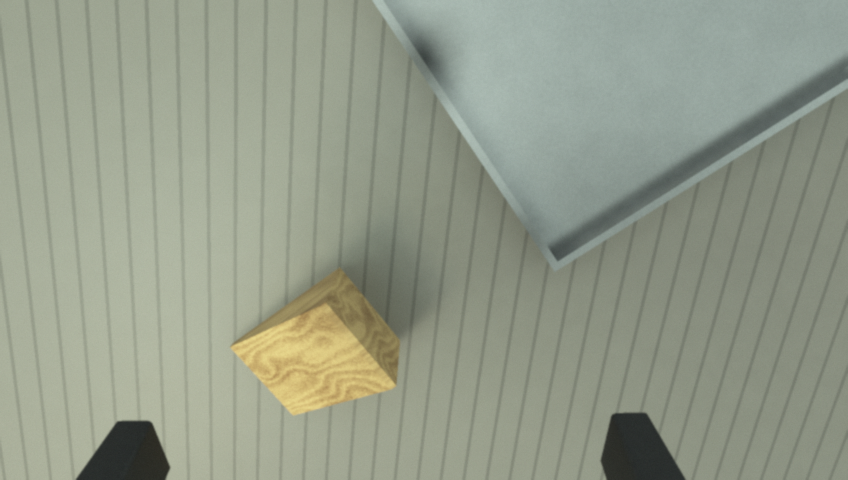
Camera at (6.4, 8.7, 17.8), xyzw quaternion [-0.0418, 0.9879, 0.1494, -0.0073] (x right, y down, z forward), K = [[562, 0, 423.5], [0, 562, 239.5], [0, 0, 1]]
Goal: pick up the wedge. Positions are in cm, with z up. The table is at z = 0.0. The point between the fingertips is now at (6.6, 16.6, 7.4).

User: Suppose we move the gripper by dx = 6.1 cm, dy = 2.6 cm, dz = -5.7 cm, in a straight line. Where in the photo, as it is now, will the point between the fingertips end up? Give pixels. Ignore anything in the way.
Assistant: (203, 386)

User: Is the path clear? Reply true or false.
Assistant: false

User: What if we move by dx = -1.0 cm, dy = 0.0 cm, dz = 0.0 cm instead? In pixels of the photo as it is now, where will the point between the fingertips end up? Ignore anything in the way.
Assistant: (430, 445)

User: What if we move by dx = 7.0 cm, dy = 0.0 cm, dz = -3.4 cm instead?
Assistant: (136, 344)

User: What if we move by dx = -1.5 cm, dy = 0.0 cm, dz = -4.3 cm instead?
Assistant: (445, 351)

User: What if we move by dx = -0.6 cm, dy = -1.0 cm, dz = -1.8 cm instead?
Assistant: (415, 361)
